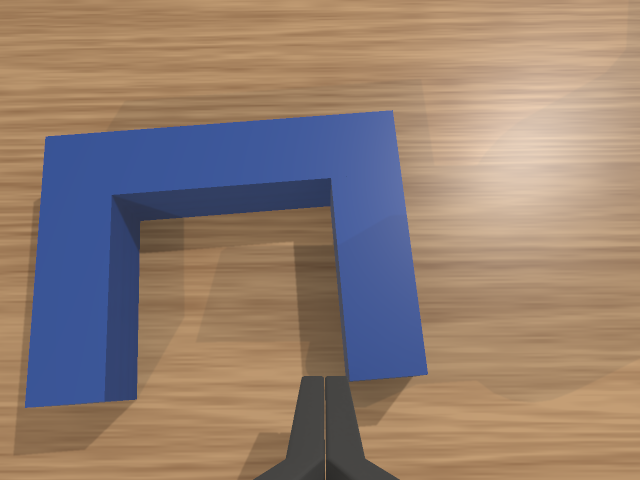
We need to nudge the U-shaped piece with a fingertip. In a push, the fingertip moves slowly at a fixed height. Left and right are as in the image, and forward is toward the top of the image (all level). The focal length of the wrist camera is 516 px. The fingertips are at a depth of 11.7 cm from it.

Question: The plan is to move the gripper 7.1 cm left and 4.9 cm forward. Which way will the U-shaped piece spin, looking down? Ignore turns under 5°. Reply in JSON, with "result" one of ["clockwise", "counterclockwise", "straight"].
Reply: {"result": "clockwise"}
